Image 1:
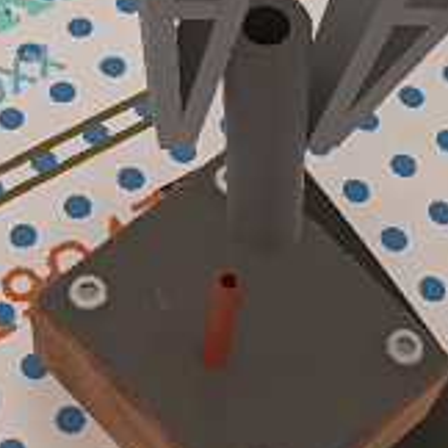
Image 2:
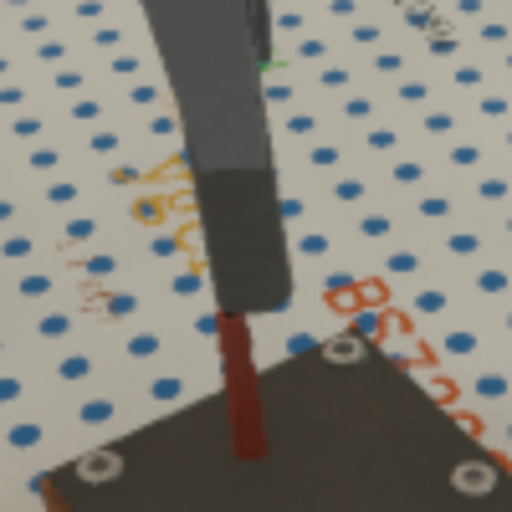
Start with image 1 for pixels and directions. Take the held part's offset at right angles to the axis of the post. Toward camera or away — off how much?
5.5 mm away from the camera.
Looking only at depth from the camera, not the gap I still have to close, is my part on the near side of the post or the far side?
It's on the far side.
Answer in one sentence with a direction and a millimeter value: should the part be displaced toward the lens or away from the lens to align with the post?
It should be displaced 5.5 mm toward the lens.
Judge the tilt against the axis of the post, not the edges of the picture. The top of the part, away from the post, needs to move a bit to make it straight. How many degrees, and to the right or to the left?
4.8° to the right
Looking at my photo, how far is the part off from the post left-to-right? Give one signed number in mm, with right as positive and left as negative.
+3.1 mm
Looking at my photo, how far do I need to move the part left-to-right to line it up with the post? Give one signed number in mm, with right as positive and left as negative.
-3.1 mm
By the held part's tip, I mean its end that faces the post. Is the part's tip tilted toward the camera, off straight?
No.
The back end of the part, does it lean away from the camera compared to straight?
No
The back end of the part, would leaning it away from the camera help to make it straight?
Yes
